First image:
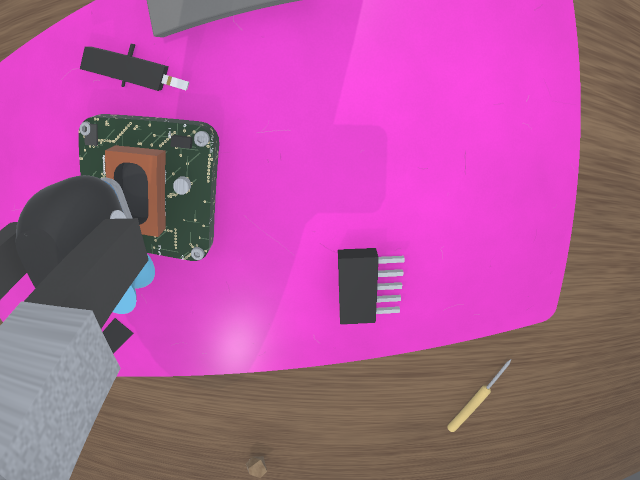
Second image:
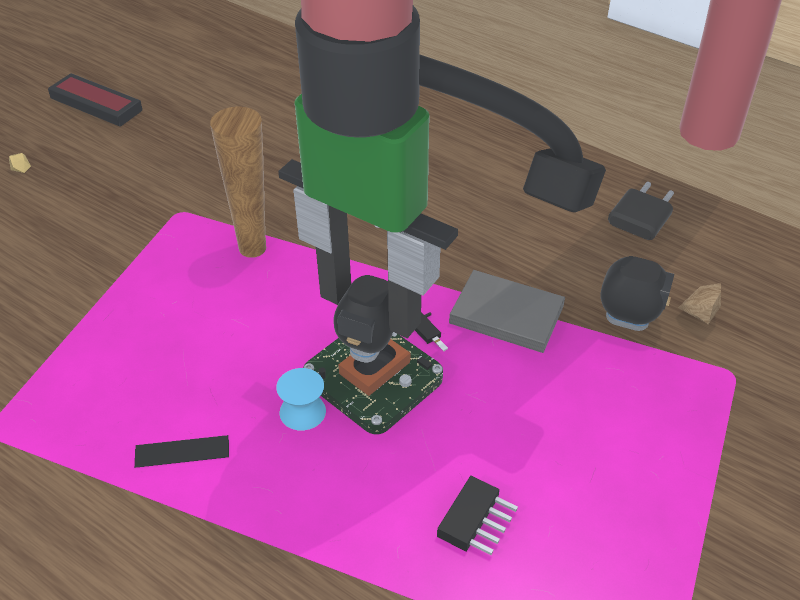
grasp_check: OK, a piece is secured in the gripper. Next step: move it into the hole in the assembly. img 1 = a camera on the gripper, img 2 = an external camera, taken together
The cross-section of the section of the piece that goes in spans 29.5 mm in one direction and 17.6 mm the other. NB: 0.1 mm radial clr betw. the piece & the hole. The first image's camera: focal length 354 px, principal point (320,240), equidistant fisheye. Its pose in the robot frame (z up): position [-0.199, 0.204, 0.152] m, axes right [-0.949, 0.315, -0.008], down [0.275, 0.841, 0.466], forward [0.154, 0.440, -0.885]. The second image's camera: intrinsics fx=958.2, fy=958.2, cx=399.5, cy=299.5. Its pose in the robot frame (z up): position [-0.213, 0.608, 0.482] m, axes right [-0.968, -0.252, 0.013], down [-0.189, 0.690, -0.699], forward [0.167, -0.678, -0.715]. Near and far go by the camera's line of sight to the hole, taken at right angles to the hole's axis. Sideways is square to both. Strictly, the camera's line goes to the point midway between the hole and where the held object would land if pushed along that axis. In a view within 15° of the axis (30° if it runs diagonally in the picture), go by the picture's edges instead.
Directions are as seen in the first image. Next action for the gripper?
Roll the piece 21° clockwise, as seen from its rear end. Shift the piece 0.38 cm towards the camera. Then guide it straight in.

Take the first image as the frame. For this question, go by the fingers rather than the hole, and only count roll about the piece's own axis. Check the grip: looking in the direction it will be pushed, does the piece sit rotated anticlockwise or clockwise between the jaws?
It sits rotated anticlockwise between the jaws.

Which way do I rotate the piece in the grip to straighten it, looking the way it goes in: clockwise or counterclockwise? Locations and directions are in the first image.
clockwise
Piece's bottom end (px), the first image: (112,210)
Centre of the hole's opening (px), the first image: (130,194)
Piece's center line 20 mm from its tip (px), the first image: (87,229)
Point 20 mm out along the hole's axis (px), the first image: (108,212)
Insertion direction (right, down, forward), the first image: [0.01, -0.47, 0.88]
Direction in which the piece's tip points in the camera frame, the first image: [0.00, -0.44, 0.90]
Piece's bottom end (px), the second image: (368,345)
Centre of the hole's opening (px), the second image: (374,358)
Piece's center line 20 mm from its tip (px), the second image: (368,323)
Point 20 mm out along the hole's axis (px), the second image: (374,337)
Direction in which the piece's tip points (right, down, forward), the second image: [-0.03, 0.71, 0.70]
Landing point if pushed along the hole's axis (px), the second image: (368,358)
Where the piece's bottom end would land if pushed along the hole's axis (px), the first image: (126,199)
